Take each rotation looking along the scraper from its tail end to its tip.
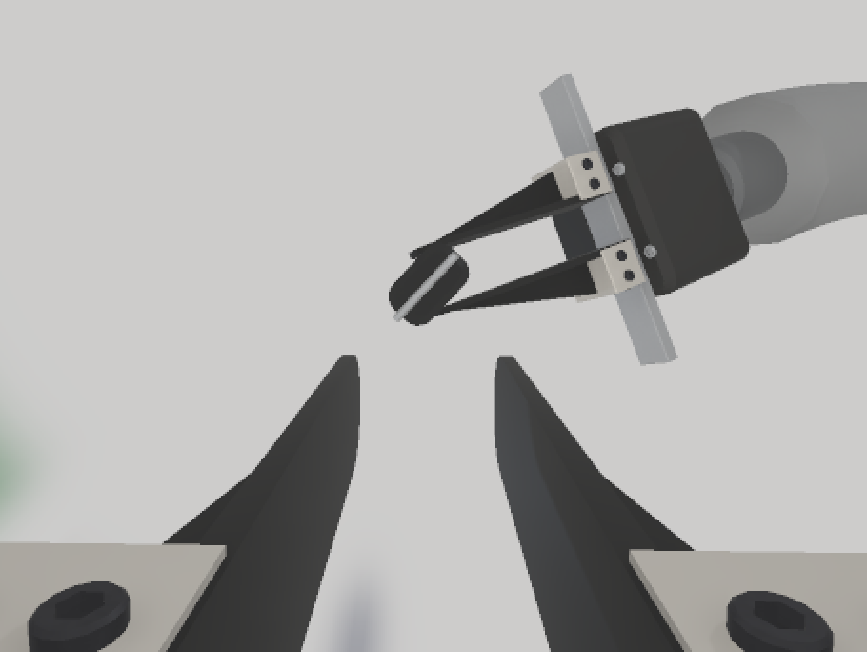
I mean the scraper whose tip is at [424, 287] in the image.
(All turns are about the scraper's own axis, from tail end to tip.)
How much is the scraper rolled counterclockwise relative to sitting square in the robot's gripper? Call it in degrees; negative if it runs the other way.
-27.1
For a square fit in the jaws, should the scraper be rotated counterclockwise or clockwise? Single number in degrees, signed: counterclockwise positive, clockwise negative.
27.1
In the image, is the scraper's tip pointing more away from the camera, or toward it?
Toward
